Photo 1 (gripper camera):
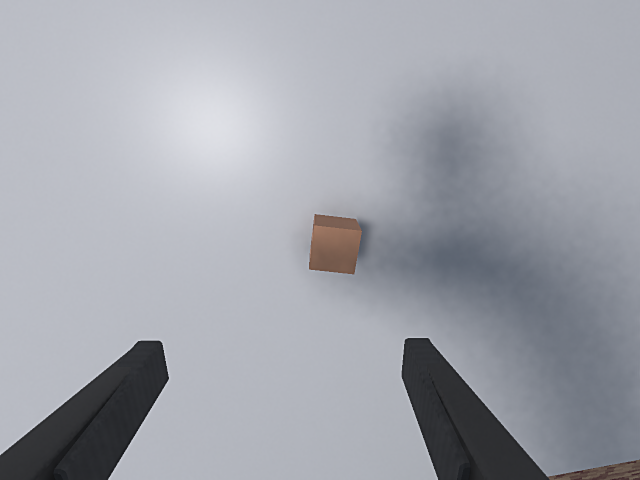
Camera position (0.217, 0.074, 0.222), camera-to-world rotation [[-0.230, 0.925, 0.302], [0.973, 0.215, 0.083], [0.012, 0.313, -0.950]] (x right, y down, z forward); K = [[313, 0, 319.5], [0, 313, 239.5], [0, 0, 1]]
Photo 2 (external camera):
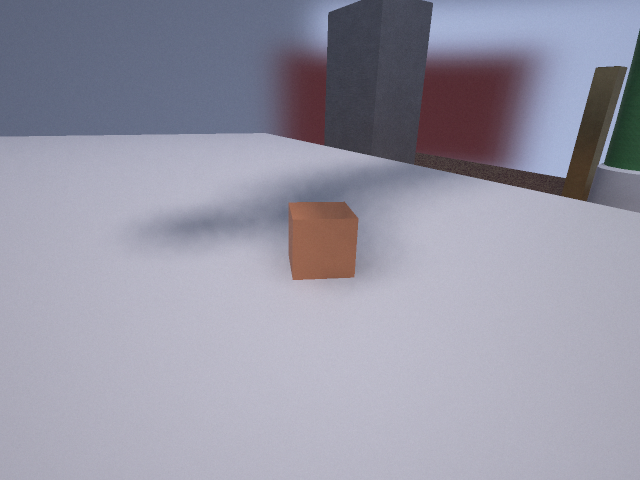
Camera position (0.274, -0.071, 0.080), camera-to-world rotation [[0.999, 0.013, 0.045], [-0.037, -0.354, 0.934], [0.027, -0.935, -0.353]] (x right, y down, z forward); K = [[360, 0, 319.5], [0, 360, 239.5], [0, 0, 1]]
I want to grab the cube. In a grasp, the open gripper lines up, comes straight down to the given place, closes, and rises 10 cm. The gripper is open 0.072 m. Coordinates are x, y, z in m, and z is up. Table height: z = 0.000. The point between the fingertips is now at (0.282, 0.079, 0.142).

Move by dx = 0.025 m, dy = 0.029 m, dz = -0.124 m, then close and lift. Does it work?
No
